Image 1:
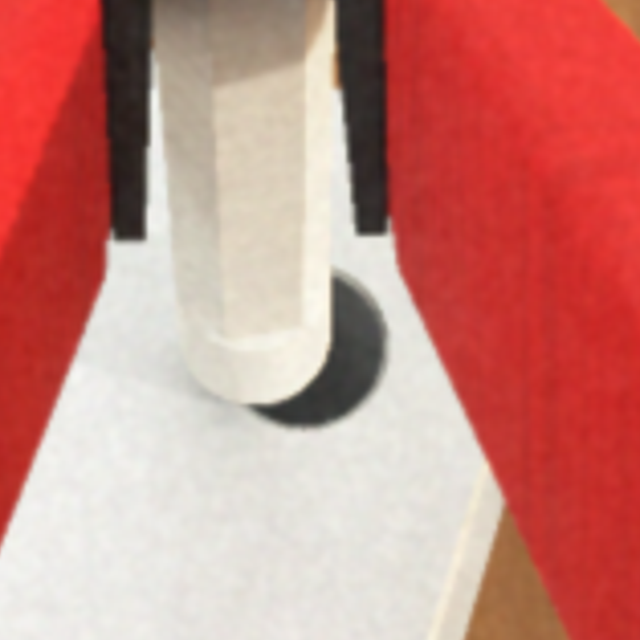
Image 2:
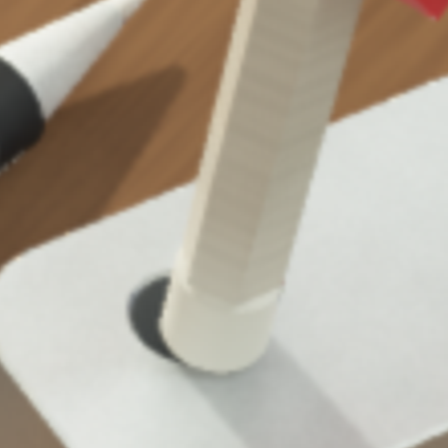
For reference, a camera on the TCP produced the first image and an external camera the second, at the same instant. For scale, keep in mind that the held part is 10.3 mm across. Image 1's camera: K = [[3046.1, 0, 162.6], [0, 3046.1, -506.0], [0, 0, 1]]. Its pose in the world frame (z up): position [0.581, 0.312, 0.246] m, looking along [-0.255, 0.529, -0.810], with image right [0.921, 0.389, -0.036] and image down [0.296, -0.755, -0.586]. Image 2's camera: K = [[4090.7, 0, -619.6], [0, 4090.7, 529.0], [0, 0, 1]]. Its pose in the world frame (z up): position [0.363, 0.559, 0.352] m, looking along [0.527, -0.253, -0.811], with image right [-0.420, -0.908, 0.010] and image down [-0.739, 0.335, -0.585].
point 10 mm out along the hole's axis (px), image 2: (206, 250)
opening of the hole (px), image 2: (188, 316)
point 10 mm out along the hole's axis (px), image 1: (302, 288)
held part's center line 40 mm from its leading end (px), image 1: (245, 66)

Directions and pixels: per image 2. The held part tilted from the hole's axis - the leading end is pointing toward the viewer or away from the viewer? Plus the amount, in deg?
away, 1°

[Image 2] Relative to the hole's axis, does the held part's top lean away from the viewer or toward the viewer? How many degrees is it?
toward, 1°
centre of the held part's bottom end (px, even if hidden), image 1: (254, 336)
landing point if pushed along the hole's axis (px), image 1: (254, 337)
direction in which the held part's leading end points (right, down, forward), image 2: [0.01, 0.57, 0.82]
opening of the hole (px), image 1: (302, 343)

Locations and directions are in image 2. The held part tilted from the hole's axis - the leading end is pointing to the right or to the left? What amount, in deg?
right, 1°
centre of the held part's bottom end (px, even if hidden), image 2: (213, 335)
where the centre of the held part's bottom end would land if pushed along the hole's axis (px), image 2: (212, 337)
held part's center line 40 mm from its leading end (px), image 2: (285, 60)

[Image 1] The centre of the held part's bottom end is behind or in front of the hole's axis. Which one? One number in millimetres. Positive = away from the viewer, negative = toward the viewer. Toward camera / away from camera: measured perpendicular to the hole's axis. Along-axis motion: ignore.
0

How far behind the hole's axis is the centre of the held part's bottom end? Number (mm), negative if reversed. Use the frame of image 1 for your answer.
0
